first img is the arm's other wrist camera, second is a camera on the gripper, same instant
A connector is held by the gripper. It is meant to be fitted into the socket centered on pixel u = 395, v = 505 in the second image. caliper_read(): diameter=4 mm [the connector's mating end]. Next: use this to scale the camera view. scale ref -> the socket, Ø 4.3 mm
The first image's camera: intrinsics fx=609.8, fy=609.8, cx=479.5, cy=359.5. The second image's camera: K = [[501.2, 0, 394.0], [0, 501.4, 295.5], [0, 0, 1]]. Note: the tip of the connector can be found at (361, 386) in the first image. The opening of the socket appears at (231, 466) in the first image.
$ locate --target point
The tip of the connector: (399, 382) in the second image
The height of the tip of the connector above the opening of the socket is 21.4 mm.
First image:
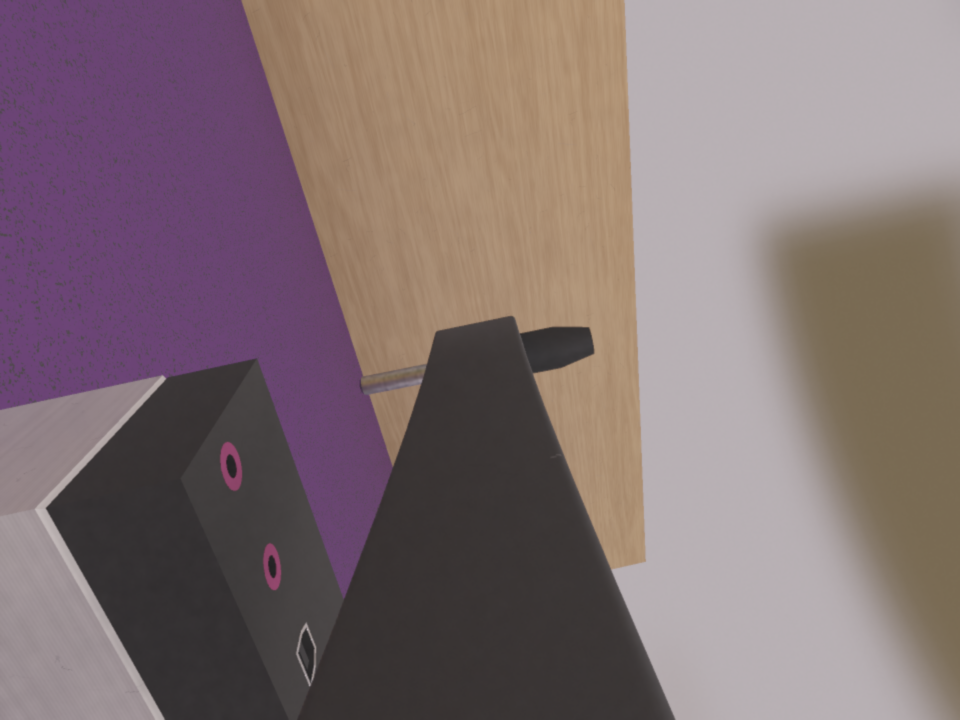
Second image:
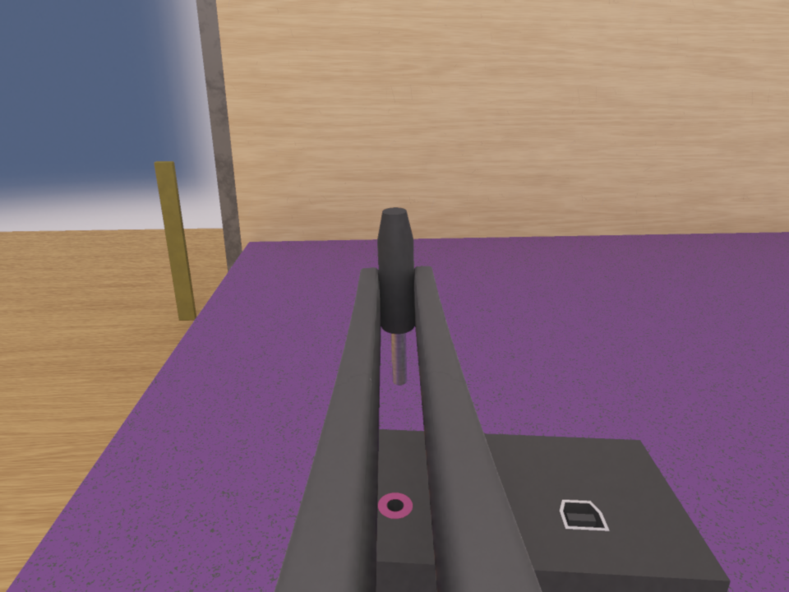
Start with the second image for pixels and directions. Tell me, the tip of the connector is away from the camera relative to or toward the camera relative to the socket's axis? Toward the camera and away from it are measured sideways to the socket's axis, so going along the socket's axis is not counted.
away
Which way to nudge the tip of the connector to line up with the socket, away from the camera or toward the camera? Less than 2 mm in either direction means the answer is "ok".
toward
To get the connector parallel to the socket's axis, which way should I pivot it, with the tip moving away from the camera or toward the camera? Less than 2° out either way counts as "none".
toward
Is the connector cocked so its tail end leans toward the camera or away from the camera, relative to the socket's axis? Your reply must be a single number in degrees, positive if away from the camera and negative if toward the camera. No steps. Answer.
-6
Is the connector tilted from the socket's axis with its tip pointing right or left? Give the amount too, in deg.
2° right
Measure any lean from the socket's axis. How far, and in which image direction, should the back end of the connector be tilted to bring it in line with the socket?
2° to the right
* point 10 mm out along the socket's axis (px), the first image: (287, 453)
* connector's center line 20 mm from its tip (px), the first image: (454, 367)
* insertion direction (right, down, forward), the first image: [-0.98, 0.21, -0.03]
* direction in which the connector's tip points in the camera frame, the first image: [-0.98, 0.20, 0.09]
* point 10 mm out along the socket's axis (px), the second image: (395, 472)
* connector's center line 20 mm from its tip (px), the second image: (397, 318)
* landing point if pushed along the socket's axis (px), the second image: (399, 447)
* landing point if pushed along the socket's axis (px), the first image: (260, 408)
